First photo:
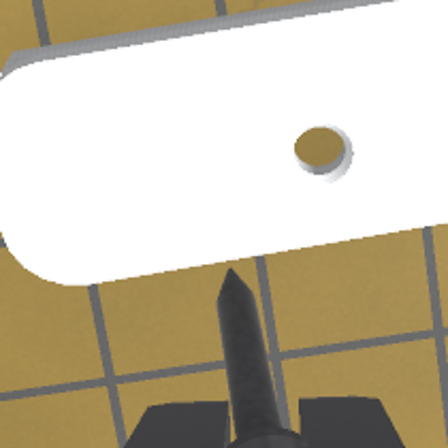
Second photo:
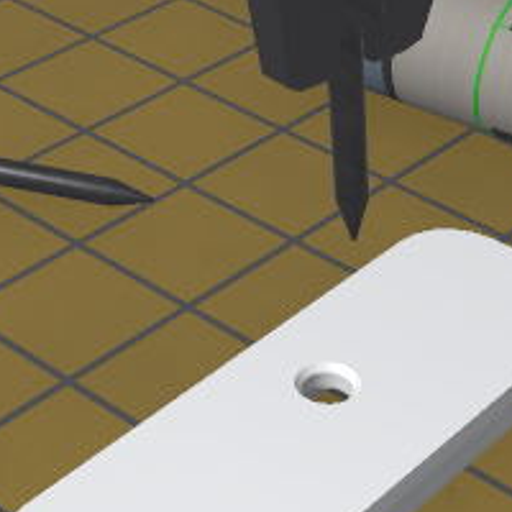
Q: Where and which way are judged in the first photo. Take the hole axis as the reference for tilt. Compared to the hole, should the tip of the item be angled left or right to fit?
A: Right.
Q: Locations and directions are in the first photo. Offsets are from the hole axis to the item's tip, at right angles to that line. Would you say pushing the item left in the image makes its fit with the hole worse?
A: Yes
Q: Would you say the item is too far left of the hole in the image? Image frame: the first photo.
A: Yes
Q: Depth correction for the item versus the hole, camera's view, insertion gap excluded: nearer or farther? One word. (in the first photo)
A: nearer
